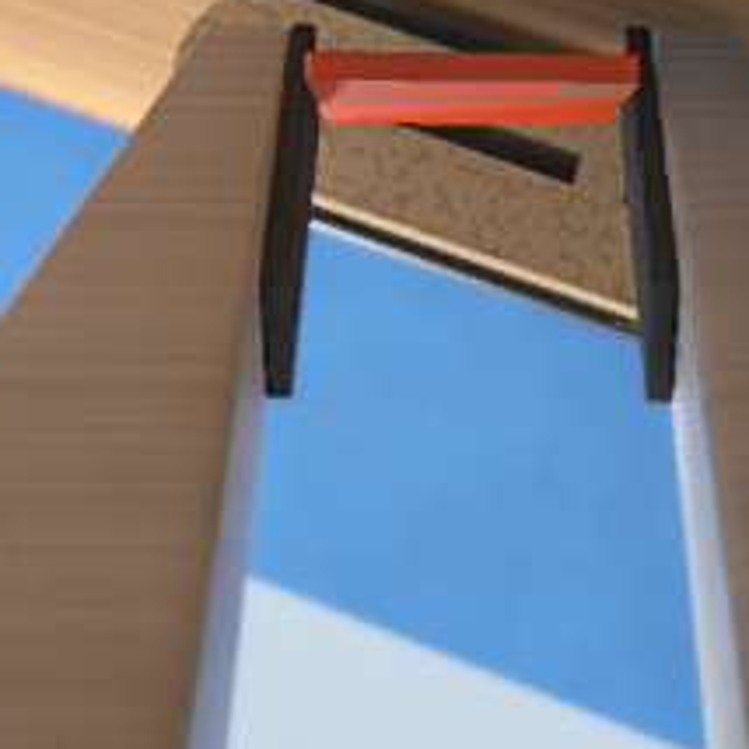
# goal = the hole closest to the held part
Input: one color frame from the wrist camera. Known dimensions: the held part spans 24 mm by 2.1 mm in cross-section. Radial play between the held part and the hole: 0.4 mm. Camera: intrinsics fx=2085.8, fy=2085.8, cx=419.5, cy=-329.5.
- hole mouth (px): [447, 125]
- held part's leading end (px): [466, 111]
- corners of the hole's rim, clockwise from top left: [325, 65], [582, 155], [572, 186], [314, 95]
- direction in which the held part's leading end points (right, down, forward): [0.01, 0.30, 0.95]
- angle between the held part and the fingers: 45 degrees

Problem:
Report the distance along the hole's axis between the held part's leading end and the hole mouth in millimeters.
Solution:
Can't tell exactly from nearly end-on: about 0 to 15 mm. A side view would settle it.
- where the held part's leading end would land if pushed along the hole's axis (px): [465, 122]

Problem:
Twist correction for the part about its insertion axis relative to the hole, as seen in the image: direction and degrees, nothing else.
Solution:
clockwise 19°

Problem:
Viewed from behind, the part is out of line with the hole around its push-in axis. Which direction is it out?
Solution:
Counterclockwise

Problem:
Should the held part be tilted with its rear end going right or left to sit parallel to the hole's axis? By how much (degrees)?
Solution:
1 degree left

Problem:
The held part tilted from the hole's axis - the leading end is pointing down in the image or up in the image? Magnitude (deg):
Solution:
0 degrees

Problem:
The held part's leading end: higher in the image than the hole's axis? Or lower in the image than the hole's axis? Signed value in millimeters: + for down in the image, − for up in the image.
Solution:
0
